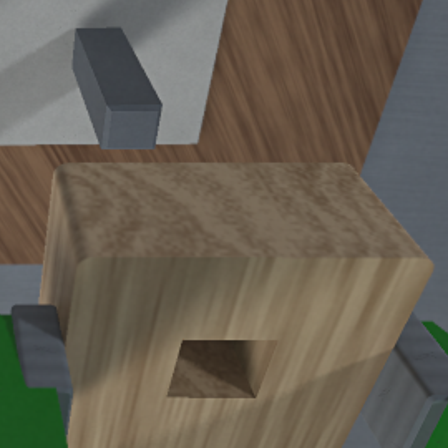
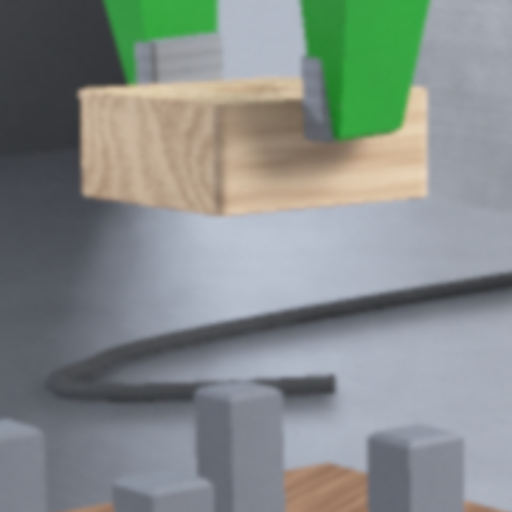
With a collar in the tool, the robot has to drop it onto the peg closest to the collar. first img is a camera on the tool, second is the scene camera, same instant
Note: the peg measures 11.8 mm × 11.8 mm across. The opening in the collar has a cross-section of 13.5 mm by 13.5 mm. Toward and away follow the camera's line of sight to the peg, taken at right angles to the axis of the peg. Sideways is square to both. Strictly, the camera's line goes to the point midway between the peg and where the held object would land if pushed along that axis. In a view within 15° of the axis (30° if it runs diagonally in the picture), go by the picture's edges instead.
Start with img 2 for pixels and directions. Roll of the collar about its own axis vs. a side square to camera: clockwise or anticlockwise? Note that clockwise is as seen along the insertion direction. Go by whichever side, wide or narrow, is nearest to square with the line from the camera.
Anticlockwise
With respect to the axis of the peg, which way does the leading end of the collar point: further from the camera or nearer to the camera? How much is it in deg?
1° nearer
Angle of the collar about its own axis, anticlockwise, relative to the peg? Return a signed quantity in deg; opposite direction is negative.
-1
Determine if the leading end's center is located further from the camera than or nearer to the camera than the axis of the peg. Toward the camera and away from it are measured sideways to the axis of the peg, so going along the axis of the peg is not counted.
Further
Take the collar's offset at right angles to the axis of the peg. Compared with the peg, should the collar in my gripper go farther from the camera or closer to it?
It should go closer to the camera.
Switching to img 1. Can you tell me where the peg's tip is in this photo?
(132, 130)
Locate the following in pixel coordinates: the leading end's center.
(177, 267)
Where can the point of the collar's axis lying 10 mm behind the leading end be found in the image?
(197, 315)
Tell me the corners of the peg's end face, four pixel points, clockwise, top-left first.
(112, 111), (158, 111), (152, 148), (107, 148)
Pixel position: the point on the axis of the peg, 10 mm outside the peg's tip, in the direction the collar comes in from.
(144, 158)
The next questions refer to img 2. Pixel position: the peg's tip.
(238, 387)
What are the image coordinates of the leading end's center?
(252, 196)
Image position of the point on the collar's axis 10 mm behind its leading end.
(251, 141)
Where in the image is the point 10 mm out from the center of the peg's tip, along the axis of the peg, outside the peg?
(236, 334)
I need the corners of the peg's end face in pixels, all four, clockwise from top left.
(201, 387), (244, 380), (274, 387), (231, 395)
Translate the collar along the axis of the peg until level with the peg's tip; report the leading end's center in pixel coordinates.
(256, 385)
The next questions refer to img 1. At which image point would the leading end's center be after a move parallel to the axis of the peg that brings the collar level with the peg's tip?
(126, 144)
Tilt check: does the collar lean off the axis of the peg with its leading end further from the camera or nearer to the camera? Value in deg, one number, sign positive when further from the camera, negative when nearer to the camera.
-2
